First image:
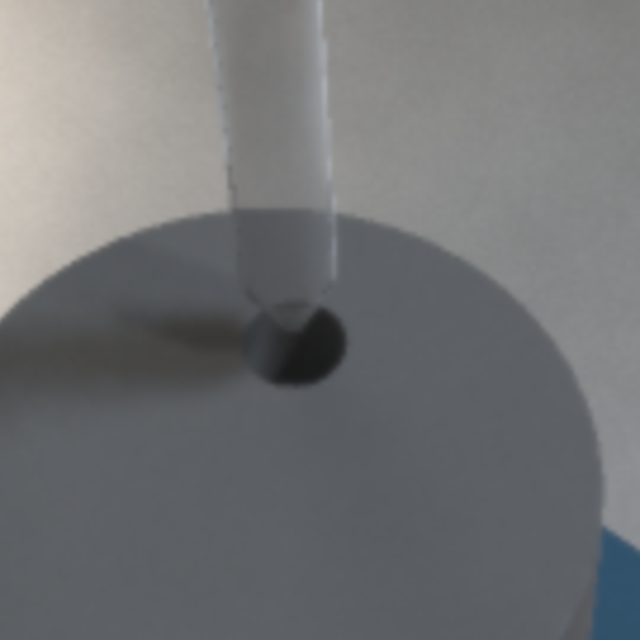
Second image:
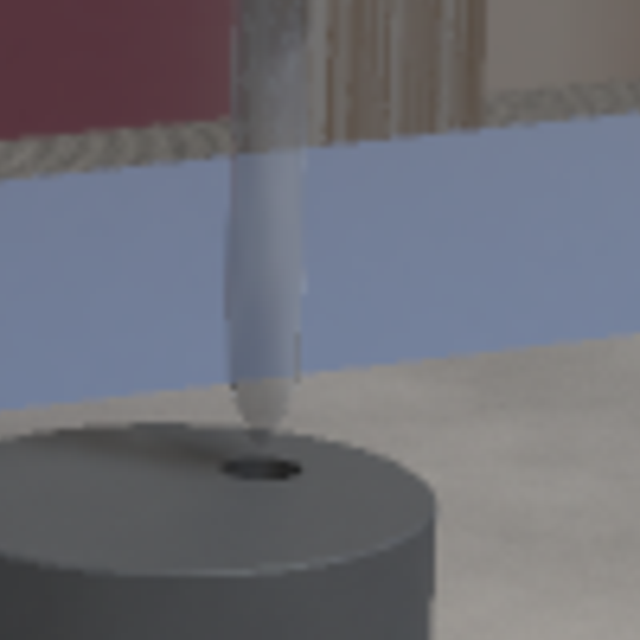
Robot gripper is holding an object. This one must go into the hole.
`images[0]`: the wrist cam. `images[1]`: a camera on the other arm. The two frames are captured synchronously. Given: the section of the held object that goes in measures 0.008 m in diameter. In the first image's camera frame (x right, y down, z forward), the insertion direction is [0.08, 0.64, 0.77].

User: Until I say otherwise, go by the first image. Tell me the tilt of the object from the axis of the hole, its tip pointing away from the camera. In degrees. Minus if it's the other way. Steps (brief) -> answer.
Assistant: If it were straight, the object would be seen about 36° from end-on
It's seen about 36° from end-on
Its top leans 36 - 36 = 0°
Answer: 0
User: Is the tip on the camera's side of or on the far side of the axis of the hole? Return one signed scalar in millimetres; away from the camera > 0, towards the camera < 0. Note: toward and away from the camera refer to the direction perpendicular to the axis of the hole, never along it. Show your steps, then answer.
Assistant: The first image: tip at (292, 323), hole at (294, 343)
The second image: tip at (261, 441), hole at (261, 469)
Let g be the gap along the axis, d the offset away from the first image's camera, and s the offset to the right in the first image
s ≈ 0.0 mm
In the first image it looks 1.7 mm out along the axis: 0.58 g + 0.81 d = 1.7
In the second image it looks 3.0 mm out along the axis: 0.96 g + 0.25 d - 0.12 s = 3.0
Solving: g = 3.2 mm, d = -0.2 mm
Answer: -0.2
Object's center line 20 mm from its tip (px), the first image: (278, 169)
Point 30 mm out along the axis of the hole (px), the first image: (273, 109)
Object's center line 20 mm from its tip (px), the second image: (265, 260)
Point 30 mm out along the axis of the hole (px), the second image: (267, 196)
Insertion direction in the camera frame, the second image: [-0.02, 0.95, 0.32]
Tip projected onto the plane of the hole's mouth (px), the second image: (261, 469)
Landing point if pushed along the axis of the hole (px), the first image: (294, 344)
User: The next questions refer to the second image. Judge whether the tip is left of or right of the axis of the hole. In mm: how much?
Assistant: 0.1 mm left
